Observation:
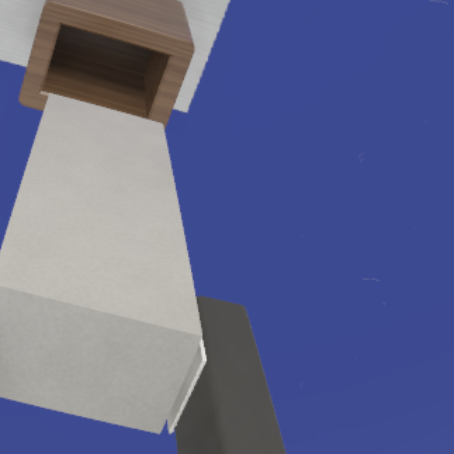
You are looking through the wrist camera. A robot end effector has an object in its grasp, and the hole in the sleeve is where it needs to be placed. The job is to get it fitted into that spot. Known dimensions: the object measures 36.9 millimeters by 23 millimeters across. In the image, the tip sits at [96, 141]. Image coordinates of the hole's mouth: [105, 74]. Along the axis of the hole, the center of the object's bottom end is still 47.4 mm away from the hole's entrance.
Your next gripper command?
Swing the object's rear end 8° away from the camera, pivoting on its tip. Move the object 4.5 mm towards the camera. Then slide it straight in.
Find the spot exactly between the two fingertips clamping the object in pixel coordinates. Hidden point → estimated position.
[83, 308]
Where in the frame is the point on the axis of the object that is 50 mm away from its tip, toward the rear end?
[92, 204]
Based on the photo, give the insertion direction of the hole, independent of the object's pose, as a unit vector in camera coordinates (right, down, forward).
[0.05, -0.57, 0.82]
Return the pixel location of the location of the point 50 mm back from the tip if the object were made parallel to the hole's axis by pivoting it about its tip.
[90, 227]
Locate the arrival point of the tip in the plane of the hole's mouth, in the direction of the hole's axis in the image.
[101, 84]
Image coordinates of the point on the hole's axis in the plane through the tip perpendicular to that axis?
[101, 128]
